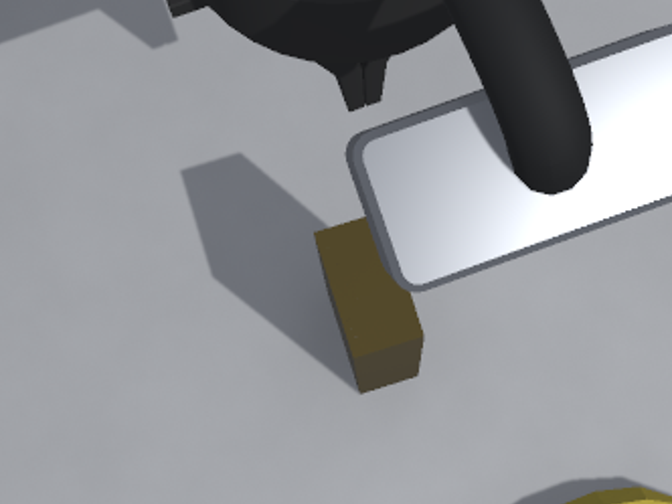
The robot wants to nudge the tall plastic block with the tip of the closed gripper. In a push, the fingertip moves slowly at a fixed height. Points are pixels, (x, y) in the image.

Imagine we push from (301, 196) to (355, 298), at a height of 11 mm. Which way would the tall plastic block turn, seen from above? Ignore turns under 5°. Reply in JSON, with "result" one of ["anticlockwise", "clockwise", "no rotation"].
{"result": "no rotation"}

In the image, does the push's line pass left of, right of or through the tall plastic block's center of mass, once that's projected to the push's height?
Through it

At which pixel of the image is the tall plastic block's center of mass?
(370, 311)

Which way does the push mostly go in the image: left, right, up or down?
down
